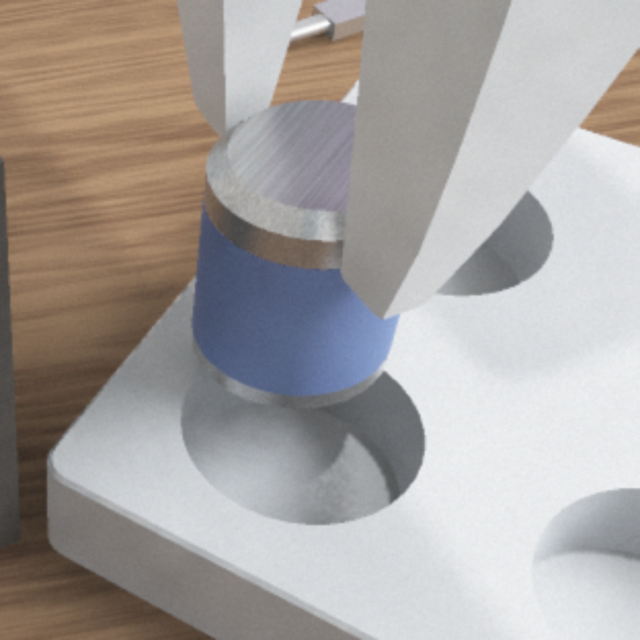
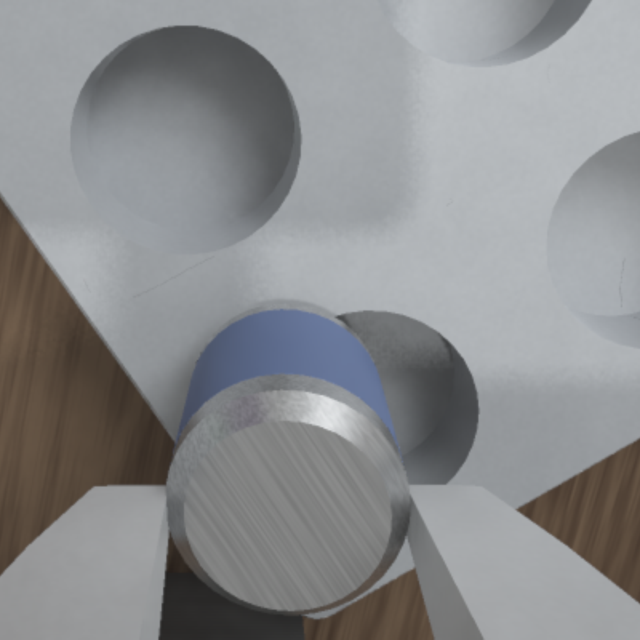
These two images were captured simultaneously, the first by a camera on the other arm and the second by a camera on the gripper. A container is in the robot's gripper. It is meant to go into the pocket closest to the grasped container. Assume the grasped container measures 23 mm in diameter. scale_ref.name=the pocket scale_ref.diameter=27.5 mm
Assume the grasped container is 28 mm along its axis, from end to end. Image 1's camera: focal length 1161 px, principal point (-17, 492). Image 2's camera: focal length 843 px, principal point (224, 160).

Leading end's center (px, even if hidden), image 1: (286, 350)
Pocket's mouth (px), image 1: (301, 426)
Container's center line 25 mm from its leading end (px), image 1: (317, 175)
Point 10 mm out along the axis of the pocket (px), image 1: (317, 367)
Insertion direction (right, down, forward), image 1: [0.05, 0.59, 0.81]
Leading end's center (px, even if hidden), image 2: (285, 386)
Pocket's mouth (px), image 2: (368, 415)
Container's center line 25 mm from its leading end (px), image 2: (286, 500)
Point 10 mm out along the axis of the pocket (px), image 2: (382, 456)
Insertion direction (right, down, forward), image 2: [0.01, -0.16, 0.99]
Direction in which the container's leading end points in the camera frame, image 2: [0.07, -0.17, 0.98]
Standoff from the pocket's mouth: 0.7 mm
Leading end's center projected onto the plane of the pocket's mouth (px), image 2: (284, 384)
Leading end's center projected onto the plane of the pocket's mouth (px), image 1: (285, 354)
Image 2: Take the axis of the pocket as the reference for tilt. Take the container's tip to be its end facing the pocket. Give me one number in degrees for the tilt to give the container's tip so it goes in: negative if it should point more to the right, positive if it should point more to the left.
+3°
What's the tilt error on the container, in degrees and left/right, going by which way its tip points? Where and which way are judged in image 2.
3° right
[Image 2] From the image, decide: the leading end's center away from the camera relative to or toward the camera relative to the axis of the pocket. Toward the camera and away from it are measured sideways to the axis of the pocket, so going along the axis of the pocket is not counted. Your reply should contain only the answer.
Toward
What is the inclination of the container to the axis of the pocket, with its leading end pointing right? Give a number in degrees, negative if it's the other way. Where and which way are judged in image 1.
2
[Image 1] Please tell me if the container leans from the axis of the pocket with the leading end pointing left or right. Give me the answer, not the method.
Right
